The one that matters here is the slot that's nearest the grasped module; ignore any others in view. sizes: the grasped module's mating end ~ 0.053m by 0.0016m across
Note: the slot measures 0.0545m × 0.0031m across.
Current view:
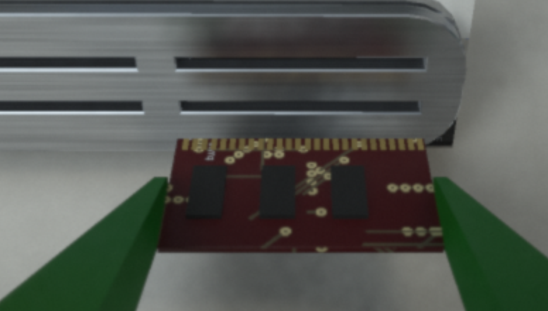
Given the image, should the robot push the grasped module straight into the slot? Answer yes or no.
Yes. It's lined up and straight, so push it straight in.
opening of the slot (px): [300, 107]
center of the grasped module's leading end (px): [300, 140]
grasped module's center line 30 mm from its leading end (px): [300, 243]
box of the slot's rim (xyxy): [180, 102, 421, 113]
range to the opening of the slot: 18.1 cm
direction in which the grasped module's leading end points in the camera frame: [0.00, -0.61, 0.79]
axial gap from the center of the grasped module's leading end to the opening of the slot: 11.4 mm
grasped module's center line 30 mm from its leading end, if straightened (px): [300, 243]
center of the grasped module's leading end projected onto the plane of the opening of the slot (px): [300, 108]
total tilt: 0 degrees
